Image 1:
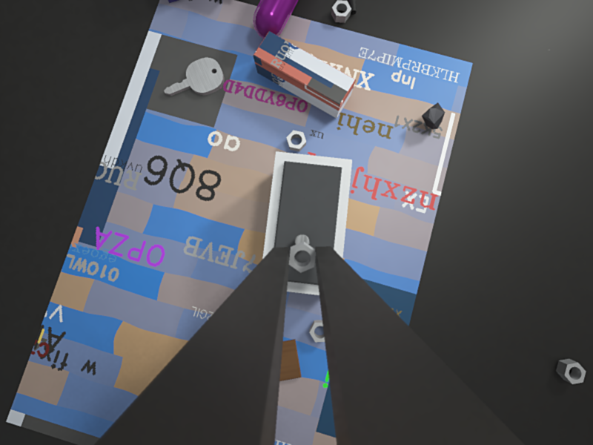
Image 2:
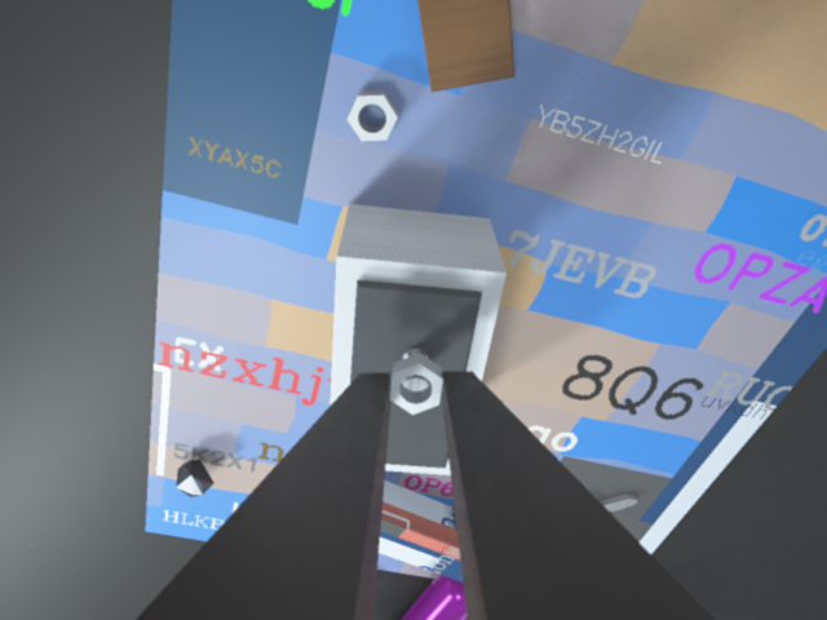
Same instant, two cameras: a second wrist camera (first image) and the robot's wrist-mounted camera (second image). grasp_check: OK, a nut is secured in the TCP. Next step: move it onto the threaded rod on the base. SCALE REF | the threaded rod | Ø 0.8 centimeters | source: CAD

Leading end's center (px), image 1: (302, 255)
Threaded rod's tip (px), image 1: (302, 241)
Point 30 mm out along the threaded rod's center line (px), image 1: (302, 241)
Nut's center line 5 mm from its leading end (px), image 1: (302, 257)
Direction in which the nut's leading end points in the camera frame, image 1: [-0.02, -0.11, 0.99]
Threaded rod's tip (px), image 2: (415, 388)
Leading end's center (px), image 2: (416, 377)
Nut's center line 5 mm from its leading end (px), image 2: (416, 386)
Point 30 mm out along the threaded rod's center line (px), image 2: (417, 472)
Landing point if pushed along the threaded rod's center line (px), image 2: (416, 368)
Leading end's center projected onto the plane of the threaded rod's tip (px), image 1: (302, 254)
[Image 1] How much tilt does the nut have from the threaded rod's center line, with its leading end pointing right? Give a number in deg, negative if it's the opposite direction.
-1
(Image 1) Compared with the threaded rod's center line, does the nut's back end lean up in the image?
No
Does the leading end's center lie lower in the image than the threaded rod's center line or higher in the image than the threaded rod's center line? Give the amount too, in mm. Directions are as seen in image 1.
7 mm lower
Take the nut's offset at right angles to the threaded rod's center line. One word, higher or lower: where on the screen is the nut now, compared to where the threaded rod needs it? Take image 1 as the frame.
lower
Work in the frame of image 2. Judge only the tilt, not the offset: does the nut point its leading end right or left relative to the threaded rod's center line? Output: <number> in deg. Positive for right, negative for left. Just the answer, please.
1
